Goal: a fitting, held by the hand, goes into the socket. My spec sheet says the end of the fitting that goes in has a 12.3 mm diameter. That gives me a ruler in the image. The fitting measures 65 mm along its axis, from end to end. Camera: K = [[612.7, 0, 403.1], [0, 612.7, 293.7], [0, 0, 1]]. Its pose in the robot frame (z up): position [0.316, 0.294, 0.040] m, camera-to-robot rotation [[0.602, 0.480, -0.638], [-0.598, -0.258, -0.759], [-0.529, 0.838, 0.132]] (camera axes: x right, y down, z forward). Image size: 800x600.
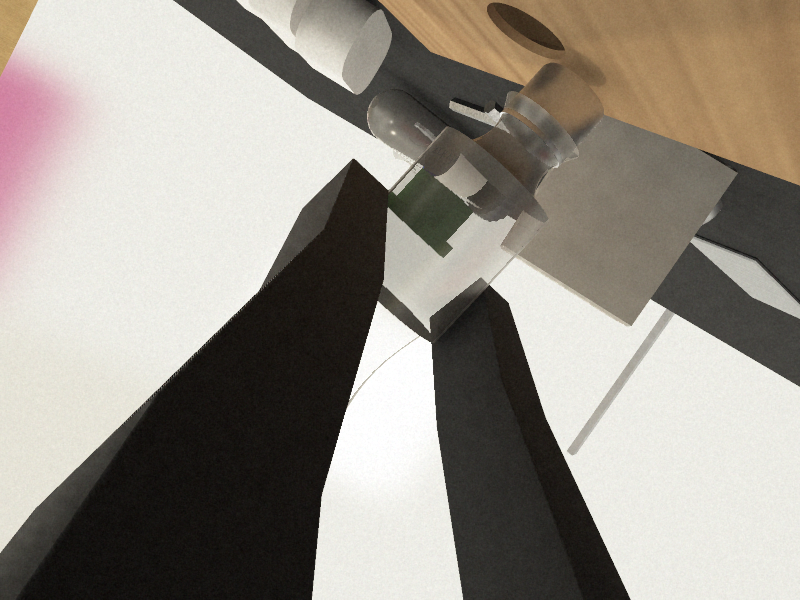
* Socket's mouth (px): (525, 31)
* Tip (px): (574, 90)
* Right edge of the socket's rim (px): (564, 56)
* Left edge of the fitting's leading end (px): (546, 64)
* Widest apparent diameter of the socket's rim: 92 px
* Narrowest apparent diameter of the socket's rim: 30 px
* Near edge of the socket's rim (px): (531, 16)
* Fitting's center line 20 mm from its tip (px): (485, 187)
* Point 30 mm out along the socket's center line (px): (421, 200)
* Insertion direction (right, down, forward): [0.53, -0.84, -0.13]
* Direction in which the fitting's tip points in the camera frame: [0.68, -0.73, -0.09]
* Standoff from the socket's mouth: 3.3 mm

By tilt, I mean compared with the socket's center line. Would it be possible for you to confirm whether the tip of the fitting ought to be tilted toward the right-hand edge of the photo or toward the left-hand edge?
It ought to be tilted toward the left-hand edge.

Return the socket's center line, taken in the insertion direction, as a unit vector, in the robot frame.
[0.00, 0.00, -1.00]

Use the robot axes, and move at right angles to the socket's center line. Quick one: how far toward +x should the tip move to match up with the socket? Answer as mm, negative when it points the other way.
-8.3

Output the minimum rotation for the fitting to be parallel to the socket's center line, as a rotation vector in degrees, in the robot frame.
[8, 7, 0]

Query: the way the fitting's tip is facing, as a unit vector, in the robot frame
[0.11, -0.15, -0.98]

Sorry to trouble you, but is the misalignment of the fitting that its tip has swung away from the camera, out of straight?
Yes
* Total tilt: 11°
